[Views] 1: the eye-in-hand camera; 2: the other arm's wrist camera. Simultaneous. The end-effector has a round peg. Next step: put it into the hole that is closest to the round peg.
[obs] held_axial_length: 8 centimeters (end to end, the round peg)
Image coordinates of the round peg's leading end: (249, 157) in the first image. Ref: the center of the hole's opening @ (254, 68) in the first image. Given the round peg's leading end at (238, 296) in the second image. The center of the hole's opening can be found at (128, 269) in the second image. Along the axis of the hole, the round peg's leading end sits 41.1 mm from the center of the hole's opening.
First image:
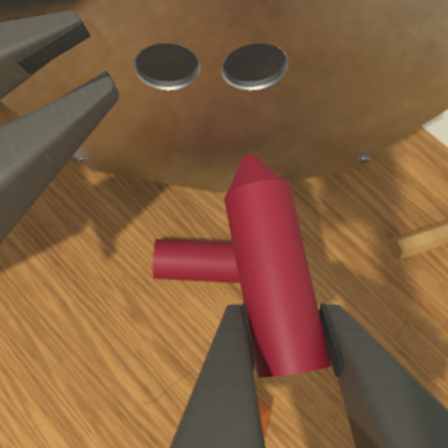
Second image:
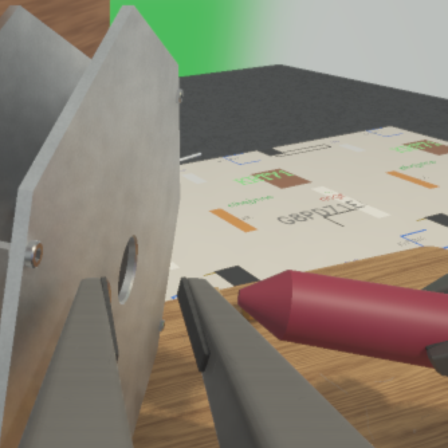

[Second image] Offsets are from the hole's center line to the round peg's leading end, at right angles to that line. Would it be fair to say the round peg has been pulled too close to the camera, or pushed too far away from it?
pulled
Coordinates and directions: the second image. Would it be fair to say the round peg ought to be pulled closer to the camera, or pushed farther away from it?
pushed
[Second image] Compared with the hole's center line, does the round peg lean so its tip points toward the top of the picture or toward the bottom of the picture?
down
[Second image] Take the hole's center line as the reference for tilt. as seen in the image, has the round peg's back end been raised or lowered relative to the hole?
it's been raised.
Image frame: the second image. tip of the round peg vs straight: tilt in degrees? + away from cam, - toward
-9°
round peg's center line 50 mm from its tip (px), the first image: (276, 285)
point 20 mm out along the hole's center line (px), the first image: (256, 110)
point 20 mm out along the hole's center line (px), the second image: (180, 279)
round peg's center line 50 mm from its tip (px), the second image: (396, 323)
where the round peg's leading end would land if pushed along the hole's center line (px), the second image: (125, 274)
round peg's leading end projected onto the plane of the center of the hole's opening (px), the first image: (245, 68)
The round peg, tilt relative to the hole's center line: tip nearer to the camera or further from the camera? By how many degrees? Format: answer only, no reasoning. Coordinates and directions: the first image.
nearer, 5°
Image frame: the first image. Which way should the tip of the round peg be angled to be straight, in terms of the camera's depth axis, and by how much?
Away from the camera, 5°
